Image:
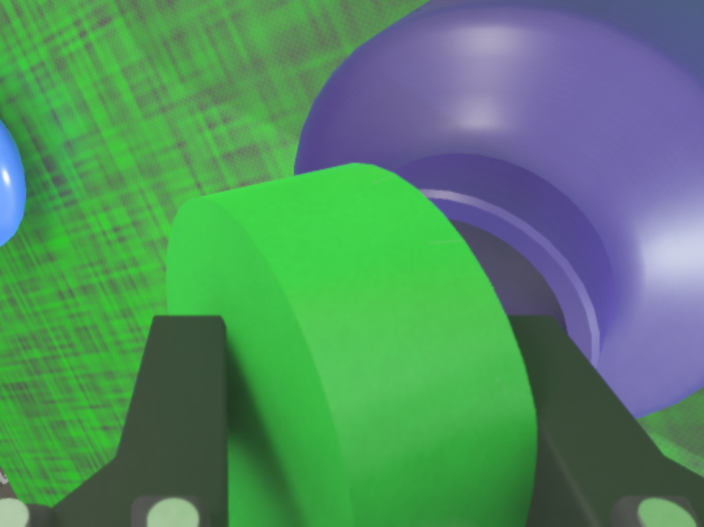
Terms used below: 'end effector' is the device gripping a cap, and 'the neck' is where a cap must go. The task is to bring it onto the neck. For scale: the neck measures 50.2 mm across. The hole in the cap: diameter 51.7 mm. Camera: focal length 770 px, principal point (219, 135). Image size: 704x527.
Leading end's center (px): (391, 354)
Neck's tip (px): (444, 320)
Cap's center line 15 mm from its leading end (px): (298, 385)
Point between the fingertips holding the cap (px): (348, 376)
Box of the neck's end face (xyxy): [322, 197, 591, 435]
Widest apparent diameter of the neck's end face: 288 px
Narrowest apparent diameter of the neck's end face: 215 px
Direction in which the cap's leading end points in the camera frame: [0.92, -0.17, 0.36]
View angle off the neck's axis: 37°
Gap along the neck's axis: 30.0 mm
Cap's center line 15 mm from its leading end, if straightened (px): (349, 421)
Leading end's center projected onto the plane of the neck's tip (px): (454, 257)
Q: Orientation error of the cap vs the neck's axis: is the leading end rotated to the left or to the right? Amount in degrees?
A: 32° right
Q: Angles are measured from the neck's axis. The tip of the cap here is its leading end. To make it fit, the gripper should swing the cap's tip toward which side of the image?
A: Left
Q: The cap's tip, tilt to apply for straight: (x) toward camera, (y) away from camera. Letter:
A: y
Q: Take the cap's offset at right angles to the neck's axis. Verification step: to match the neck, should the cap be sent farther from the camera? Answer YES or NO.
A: YES
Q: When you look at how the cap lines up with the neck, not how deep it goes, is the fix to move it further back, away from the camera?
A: Yes
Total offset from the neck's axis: 13.4 mm
